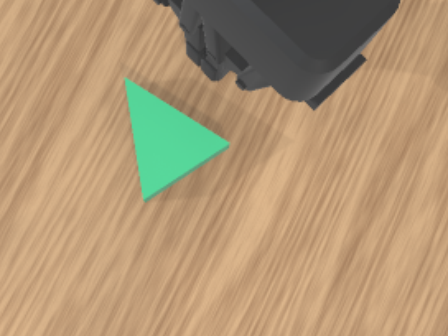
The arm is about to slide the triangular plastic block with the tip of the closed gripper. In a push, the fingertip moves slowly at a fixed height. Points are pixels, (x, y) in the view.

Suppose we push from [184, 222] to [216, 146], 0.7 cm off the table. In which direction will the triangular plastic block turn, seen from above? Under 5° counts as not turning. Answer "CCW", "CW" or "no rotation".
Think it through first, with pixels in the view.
In the view, it goes mostly up.
The center of mass is at [166, 142].
The push's line passes right of the center of mass.
Pushing up, right of the center of mass, turns it counterclockwise.
Answer: CCW
